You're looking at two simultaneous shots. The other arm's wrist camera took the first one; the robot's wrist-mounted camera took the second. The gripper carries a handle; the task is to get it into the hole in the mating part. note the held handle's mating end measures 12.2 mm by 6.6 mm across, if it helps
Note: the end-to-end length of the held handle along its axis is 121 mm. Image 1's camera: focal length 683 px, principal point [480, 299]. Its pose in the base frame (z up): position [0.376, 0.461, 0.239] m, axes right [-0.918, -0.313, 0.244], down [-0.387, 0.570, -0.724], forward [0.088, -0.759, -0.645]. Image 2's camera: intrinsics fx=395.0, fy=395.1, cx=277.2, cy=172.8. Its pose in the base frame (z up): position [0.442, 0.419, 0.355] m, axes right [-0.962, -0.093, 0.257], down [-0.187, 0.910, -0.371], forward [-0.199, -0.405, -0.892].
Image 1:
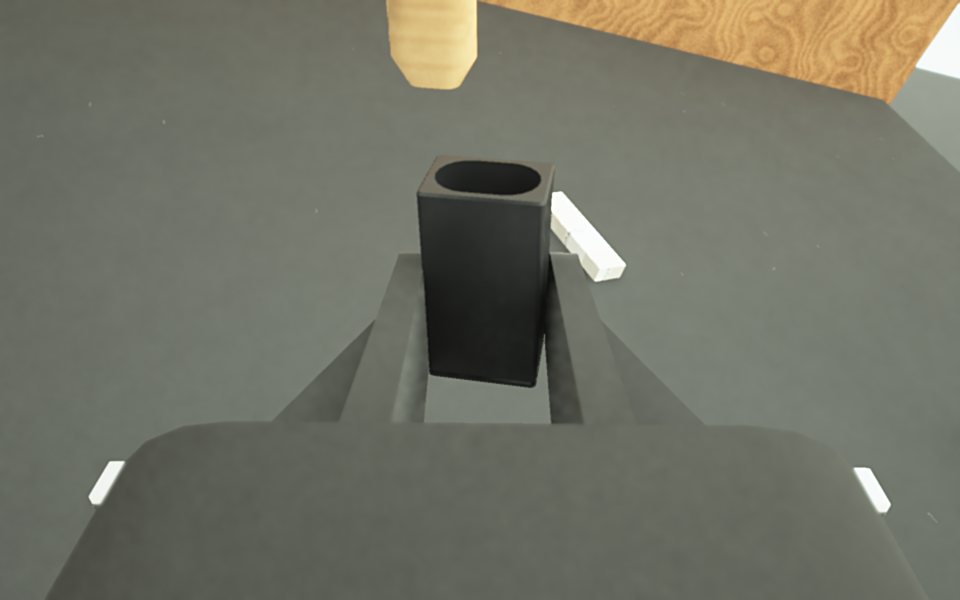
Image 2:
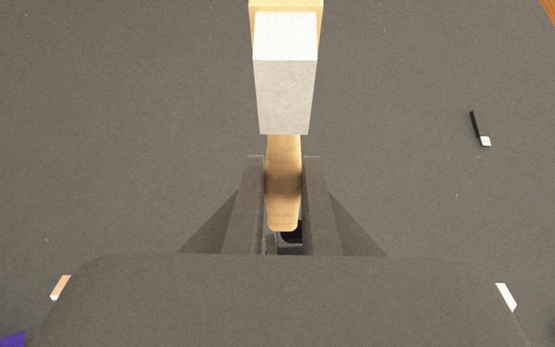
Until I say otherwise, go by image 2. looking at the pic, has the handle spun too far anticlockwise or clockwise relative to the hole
clockwise

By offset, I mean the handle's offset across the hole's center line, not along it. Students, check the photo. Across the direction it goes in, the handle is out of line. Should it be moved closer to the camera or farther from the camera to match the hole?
Farther

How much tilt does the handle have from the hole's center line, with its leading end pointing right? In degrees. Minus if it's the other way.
0.0
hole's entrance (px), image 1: [487, 177]
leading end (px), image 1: [434, 83]
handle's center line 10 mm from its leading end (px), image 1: [431, 9]
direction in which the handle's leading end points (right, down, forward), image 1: [0.01, 0.80, 0.60]
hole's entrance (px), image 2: [298, 231]
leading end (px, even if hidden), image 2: [282, 226]
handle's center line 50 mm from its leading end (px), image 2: [283, 180]
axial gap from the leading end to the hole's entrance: 15.0 mm
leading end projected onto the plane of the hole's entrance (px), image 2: [282, 235]
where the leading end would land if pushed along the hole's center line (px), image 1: [439, 178]
